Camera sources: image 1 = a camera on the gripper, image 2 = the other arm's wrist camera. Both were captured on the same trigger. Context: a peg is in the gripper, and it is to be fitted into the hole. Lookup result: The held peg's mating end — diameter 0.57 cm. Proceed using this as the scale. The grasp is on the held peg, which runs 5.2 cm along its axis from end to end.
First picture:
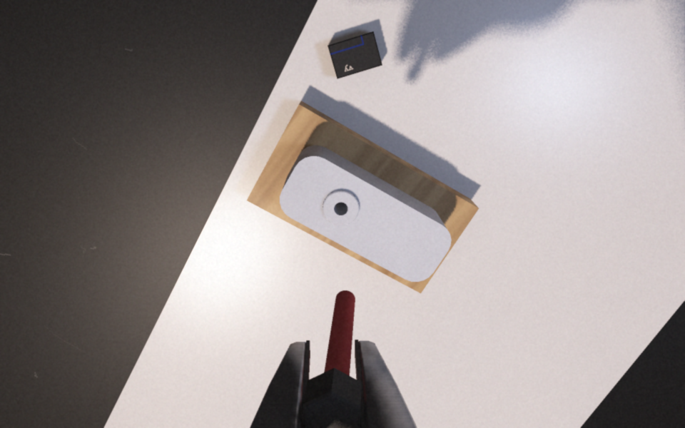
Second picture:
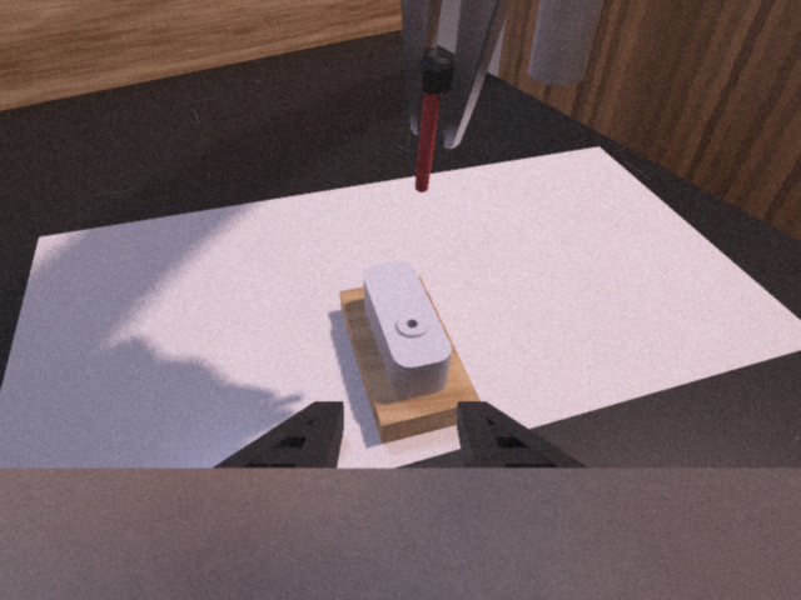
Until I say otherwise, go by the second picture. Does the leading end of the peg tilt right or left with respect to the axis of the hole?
left
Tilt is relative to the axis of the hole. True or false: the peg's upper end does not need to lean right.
true
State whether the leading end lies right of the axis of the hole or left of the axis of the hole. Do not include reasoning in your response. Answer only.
right
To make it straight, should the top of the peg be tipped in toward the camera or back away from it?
It should be tipped 3 degrees back away from the camera.
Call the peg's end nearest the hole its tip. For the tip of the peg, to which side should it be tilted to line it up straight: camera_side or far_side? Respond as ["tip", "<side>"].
["tip", "camera_side"]
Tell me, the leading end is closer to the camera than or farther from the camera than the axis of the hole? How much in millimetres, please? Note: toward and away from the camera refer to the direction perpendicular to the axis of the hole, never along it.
1.9 mm farther
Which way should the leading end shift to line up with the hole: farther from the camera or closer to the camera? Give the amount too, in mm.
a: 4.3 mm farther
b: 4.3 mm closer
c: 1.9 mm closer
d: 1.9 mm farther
c
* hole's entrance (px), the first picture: [340, 208]
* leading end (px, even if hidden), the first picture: [345, 297]
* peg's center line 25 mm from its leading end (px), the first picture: [340, 344]
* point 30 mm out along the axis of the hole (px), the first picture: [342, 232]
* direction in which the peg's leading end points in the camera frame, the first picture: [0.06, -0.30, 0.95]
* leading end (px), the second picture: [421, 189]
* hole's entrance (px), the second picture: [412, 323]
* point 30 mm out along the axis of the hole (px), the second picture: [413, 280]
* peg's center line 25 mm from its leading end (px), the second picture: [427, 135]
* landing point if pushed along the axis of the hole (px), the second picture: [414, 321]
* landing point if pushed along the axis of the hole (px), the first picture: [341, 214]
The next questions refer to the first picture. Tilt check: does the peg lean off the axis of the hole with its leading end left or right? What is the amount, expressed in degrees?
4° right
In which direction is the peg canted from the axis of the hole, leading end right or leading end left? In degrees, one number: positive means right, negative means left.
4
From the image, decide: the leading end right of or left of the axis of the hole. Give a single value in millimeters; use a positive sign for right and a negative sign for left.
0.1
